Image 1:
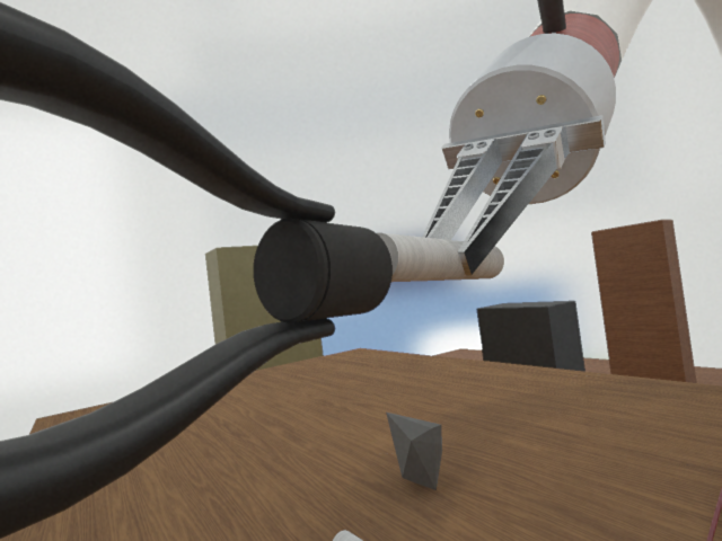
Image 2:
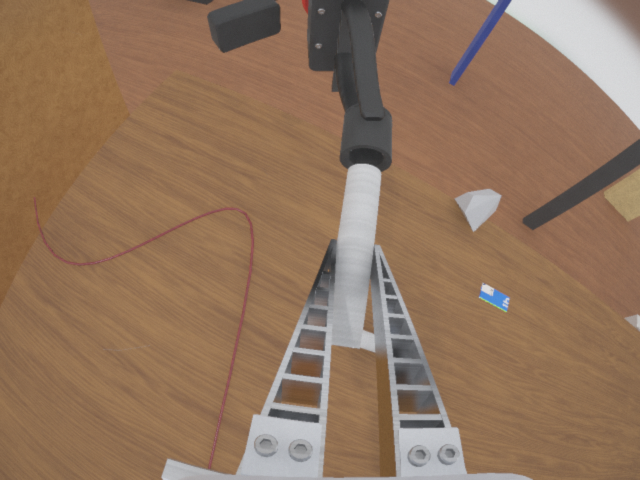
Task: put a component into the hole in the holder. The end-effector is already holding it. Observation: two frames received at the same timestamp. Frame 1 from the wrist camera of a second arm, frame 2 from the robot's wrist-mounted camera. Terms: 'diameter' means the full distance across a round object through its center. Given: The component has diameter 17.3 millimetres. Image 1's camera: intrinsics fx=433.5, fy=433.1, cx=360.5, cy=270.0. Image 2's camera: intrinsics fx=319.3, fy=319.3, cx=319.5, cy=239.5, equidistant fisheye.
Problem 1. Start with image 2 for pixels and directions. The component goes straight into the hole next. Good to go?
No. Tilt the component's rear end 2° right, pivoting on its tip. Move the component 4.5 mm farther from the camera. Then guide it straight in.
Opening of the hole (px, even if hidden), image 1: (356, 270)
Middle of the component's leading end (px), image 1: (378, 257)
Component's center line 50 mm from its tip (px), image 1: (450, 260)
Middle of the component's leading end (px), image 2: (364, 173)
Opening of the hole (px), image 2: (365, 160)
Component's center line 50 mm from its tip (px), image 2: (352, 266)
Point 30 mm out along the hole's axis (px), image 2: (361, 210)
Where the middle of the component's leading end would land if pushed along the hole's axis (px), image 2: (365, 155)
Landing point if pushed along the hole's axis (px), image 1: (358, 256)
